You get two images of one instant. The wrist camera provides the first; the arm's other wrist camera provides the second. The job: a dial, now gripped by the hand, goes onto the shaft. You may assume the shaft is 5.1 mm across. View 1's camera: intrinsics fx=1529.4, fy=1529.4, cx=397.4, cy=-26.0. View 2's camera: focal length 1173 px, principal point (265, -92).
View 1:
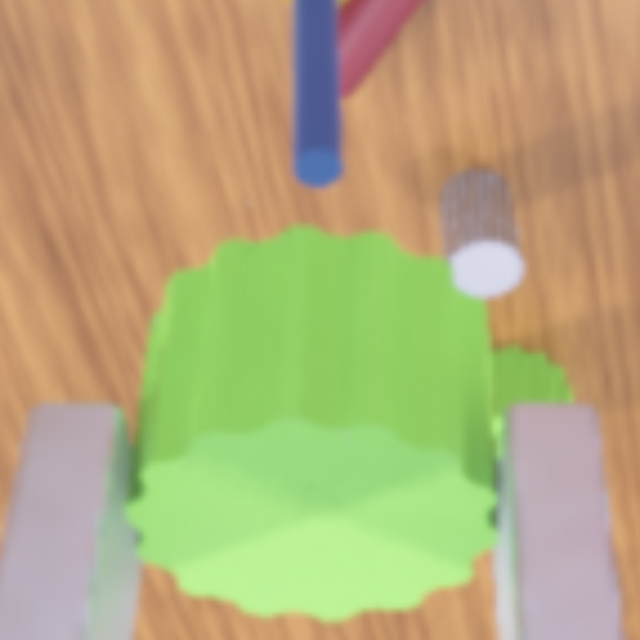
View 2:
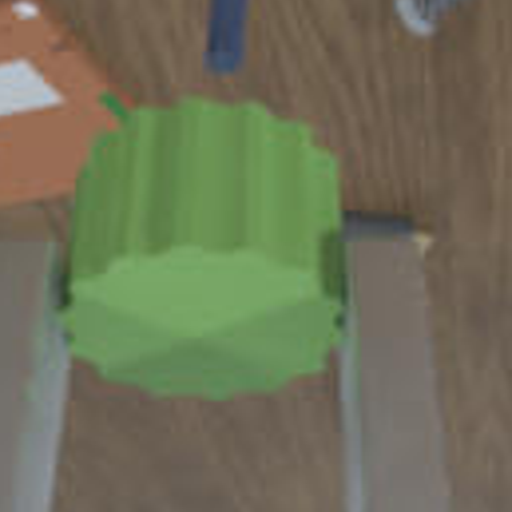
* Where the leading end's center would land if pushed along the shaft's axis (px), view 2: (222, 48)
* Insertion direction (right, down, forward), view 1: [-0.05, -0.55, 0.83]
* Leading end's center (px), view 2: (209, 182)
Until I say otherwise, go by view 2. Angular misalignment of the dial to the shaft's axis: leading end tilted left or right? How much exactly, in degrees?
3° left
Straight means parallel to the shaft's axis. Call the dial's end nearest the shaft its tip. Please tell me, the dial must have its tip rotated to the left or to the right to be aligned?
To the right.
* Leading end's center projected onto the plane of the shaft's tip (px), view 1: (319, 193)
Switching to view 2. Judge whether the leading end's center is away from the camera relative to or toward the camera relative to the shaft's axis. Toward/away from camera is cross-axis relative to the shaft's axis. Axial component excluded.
Toward
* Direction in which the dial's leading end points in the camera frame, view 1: [0.00, -0.65, 0.76]
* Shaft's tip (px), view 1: (318, 168)
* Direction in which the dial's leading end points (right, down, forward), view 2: [0.00, -0.65, 0.76]
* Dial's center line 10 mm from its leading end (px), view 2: (206, 255)
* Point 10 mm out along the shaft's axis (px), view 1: (319, 237)
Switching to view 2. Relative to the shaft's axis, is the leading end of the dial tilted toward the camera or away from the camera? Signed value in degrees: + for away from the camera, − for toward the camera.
7
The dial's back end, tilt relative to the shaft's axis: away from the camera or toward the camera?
Toward
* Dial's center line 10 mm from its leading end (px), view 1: (317, 431)
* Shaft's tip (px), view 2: (223, 63)
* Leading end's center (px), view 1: (322, 336)
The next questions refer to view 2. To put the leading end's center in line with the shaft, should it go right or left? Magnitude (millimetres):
0.3 mm right
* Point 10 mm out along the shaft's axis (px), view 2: (216, 127)
